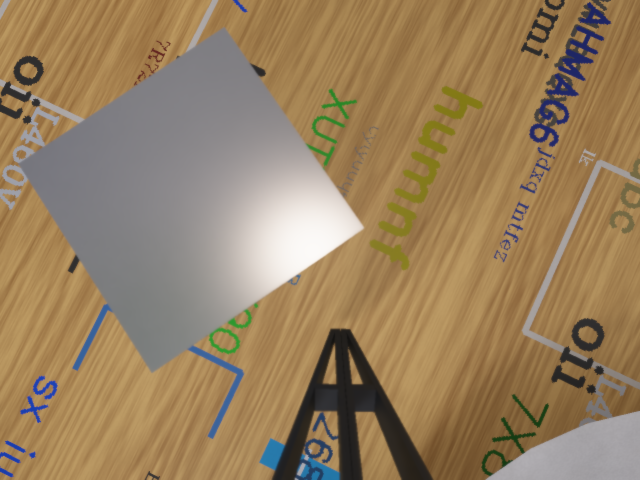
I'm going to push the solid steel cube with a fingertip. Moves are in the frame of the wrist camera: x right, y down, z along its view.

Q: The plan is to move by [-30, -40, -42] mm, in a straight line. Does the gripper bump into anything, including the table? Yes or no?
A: Yes

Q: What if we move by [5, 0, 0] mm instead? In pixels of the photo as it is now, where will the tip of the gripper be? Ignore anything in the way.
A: [354, 333]

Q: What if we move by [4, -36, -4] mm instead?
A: [352, 233]
